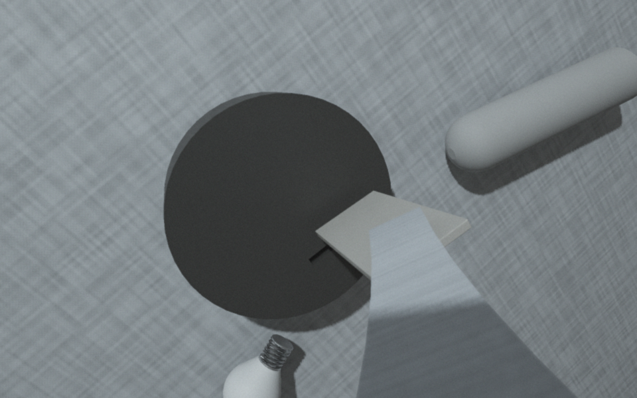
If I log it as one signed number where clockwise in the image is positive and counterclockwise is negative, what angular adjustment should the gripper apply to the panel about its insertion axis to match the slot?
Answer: -4°

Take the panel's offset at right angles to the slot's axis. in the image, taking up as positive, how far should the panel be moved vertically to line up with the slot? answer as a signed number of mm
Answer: -14.0 mm

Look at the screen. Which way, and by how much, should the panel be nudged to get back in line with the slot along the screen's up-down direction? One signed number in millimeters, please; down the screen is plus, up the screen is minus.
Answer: +14.0 mm

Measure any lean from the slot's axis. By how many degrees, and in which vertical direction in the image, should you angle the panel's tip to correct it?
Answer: 7° up

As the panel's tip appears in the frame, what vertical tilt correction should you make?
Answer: Tip tilted up

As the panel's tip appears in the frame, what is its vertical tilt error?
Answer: Tip tilted down

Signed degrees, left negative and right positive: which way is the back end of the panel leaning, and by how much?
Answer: -4°
